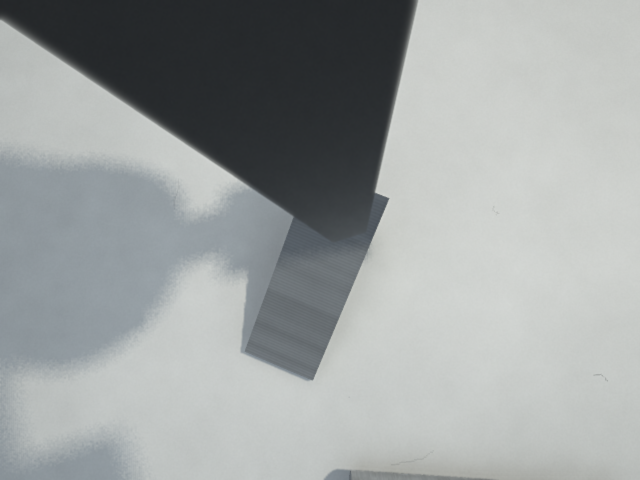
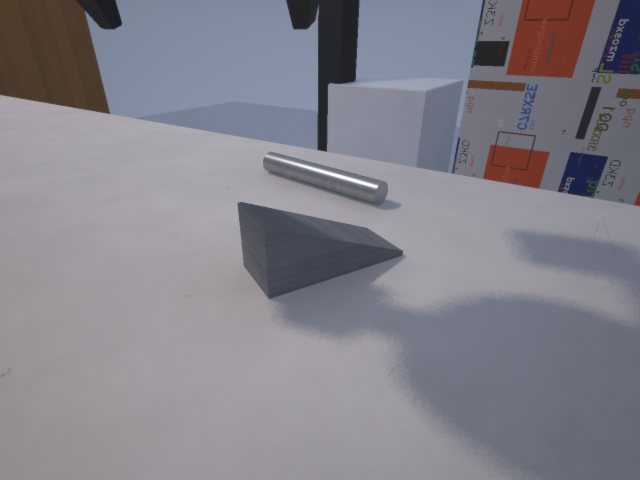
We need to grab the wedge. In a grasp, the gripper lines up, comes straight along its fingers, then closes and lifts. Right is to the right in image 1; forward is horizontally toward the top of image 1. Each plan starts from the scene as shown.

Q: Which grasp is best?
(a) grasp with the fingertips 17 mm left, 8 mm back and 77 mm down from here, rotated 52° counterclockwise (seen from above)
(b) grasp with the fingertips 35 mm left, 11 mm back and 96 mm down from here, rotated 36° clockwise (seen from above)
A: (b)

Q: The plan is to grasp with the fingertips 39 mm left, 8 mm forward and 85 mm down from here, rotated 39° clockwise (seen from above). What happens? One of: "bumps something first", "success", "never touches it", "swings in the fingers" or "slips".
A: success

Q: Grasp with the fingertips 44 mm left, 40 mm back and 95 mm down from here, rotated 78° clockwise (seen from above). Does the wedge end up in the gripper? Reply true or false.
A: false

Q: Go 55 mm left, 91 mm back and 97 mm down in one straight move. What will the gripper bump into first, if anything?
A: Nothing

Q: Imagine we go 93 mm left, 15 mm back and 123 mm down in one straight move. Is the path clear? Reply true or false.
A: false

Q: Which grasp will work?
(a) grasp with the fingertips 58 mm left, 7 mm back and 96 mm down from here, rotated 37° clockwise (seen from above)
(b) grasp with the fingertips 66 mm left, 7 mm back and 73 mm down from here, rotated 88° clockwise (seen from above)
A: (a)

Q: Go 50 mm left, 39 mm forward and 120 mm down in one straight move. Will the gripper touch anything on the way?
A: Yes.

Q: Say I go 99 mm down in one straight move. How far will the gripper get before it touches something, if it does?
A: About 82 mm
